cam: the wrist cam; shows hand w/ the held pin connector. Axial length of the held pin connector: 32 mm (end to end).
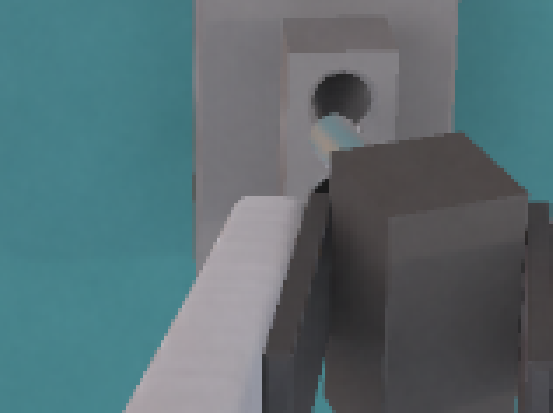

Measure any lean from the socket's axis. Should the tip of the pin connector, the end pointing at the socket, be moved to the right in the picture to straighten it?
Yes

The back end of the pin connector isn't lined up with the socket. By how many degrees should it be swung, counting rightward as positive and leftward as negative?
-14°

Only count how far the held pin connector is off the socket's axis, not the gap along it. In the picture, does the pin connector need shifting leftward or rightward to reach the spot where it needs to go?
It needs shifting rightward.

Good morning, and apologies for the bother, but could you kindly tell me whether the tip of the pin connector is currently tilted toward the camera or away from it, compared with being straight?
Toward

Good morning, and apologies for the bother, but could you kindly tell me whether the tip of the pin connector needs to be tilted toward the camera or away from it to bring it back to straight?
Away

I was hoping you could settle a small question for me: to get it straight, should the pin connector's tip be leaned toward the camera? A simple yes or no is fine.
No

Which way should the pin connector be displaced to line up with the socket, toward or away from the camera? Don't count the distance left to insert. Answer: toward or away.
away

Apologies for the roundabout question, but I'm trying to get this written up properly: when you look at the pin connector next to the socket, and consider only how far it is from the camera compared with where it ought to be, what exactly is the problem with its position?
It's too close to the camera
